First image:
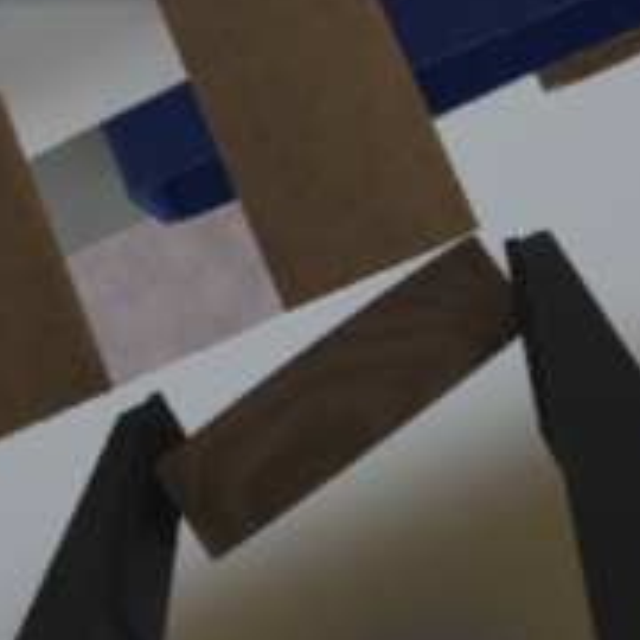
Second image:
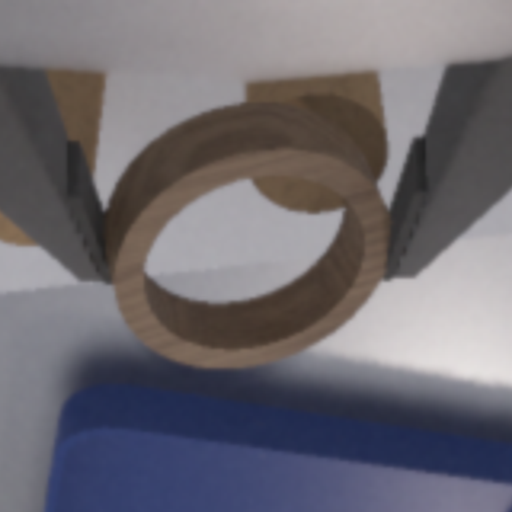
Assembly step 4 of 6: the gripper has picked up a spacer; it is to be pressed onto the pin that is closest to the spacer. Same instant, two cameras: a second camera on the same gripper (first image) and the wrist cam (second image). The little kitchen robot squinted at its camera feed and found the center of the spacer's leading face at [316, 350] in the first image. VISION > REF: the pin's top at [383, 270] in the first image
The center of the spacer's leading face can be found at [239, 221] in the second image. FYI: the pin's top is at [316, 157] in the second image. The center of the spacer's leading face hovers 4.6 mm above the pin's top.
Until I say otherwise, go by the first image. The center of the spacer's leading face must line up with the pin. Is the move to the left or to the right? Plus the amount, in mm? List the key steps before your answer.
Leading end at [316, 350], pin at [383, 270]
Gap along the axis ≈ 4.6 mm
Pushed straight on, it lands at [299, 308]
Its miss has a component of 92.0 px to the left
Scale that way ≈ 9.83 px/mm
Offset = 92.0 / 9.83 = 9.4 mm
=> 9.4 mm right
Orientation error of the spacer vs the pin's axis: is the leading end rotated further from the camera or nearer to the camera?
further
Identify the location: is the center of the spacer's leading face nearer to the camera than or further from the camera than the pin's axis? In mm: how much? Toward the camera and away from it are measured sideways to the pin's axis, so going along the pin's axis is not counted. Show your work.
The first image: leading end at [316, 350], pin at [383, 270]
The second image: leading end at [239, 221], pin at [316, 157]
Let g be the gap along the axis, d the offset away from the first image's camera, and s the offset to the right in the first image
s ≈ -9.4 mm
In the first image it looks 4.7 mm out along the axis: 1.0 g + 0.01 d = 4.7
In the second image it looks 8.1 mm out along the axis: 0.61 g + 0.75 d + 0.26 s = 8.1
Solving: g = 4.6 mm, d = 10.3 mm
=> 10.3 mm further
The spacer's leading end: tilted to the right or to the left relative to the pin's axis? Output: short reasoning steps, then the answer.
Leading end at [316, 350]
10 mm back along its center line: [373, 433]
If it were straight, that would be at [355, 443]
The difference has a component of 21.0 px to the right
At about 9.77 px/mm, that's 21.0 / 9.77 = 2.1 mm
Its rear end leans asin(2.1 / 10) = 12° that way, so its leading end points to the left
=> left
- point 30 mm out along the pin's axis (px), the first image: [512, 569]
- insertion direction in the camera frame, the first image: [-0.39, -0.89, 0.24]
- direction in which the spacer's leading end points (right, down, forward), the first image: [-0.57, -0.77, 0.27]
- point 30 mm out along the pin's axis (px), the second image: [327, 302]
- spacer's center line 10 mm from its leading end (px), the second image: [254, 266]
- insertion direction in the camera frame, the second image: [-0.01, -0.81, 0.59]
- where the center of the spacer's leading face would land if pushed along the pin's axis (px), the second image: [239, 201]
